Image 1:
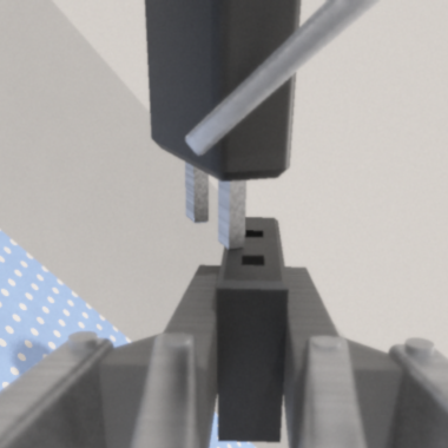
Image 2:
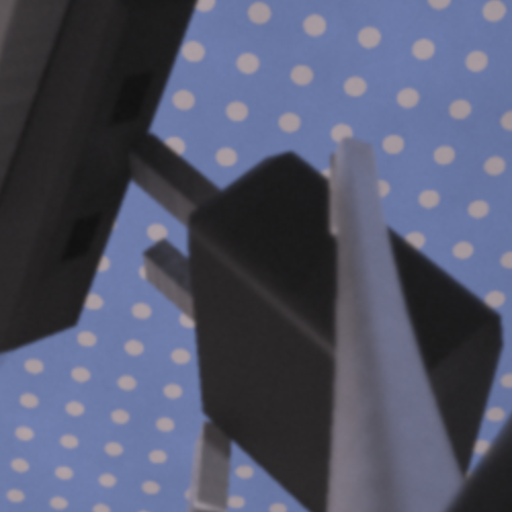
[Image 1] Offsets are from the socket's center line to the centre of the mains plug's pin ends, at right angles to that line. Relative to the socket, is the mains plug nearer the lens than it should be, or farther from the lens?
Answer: Farther
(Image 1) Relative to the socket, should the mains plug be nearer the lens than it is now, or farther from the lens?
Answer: Nearer
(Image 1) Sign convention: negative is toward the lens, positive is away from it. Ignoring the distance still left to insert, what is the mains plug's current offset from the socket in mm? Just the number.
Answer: 8.8
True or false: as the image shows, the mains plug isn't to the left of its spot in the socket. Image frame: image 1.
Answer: False
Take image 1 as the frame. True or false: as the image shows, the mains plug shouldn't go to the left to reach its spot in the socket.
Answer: True
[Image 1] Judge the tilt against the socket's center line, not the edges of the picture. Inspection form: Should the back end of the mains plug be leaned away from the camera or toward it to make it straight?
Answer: The back end should be leaned 3° away from the camera.
